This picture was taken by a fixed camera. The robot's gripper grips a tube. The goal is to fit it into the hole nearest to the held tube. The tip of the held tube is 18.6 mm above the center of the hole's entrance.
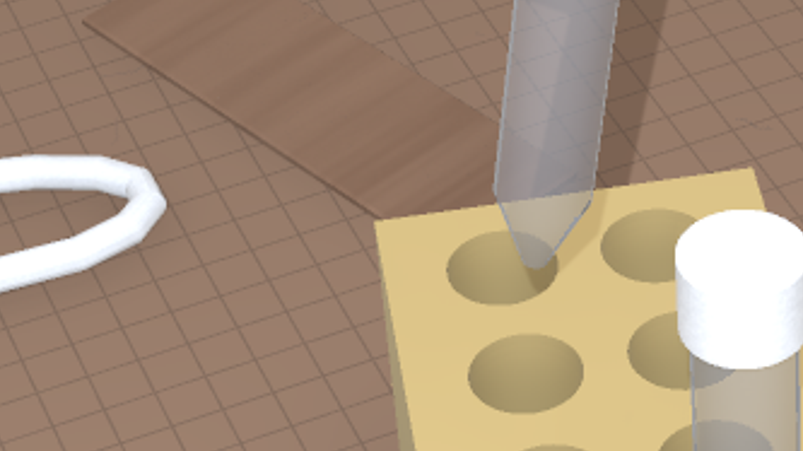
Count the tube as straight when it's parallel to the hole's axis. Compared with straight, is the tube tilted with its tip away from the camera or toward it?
It's tilted with its tip toward the camera.

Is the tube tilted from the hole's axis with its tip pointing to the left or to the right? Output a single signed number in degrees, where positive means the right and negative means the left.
-9

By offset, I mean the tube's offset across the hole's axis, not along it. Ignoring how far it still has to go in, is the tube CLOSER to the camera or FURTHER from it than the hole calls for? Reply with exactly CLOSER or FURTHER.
FURTHER

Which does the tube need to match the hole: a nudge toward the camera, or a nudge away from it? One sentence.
It needs a nudge toward the camera.

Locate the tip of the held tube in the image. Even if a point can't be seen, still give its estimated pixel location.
(534, 260)

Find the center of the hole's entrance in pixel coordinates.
(526, 373)

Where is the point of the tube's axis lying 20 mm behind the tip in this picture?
(548, 150)

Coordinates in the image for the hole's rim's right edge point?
(583, 368)

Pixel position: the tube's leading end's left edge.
(522, 260)

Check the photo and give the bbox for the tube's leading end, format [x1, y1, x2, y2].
[522, 253, 546, 268]

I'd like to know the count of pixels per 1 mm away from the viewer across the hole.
4.8

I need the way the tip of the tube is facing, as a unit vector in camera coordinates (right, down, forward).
[-0.10, 0.79, 0.60]

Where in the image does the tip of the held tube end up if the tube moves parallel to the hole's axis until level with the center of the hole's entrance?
(541, 356)

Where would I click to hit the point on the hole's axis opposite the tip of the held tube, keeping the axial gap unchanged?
(518, 277)

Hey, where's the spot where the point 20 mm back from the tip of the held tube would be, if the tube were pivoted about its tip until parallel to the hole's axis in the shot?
(526, 153)
